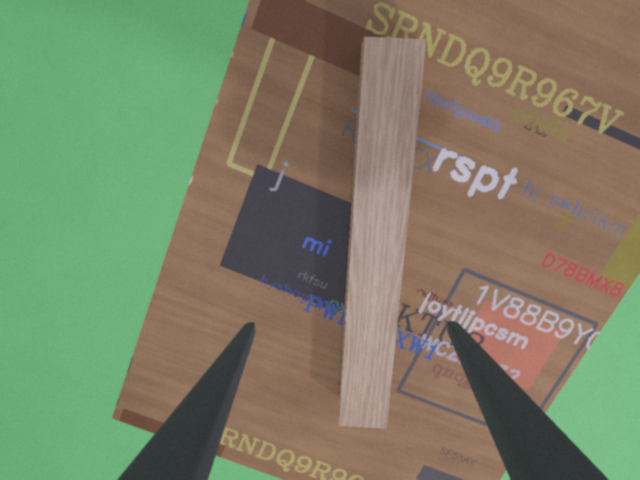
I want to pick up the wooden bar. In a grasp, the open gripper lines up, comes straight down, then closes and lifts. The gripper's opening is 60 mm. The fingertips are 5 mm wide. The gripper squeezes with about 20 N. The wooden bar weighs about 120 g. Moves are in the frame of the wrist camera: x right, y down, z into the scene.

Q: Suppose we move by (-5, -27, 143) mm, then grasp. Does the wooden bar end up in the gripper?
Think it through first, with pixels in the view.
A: Open fingertips: (279, 240) and (376, 239)
Their height above the table: 3 mm
Way in: a finger hits the wooden bar at (380, 256).
Answer: No

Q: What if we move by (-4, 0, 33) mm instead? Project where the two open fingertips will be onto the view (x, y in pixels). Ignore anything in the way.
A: (257, 311) and (414, 310)

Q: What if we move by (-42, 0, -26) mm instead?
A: (79, 346) and (309, 345)

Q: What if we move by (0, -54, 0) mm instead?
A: (255, 157) and (447, 153)

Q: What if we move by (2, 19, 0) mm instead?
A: (261, 387) and (454, 387)
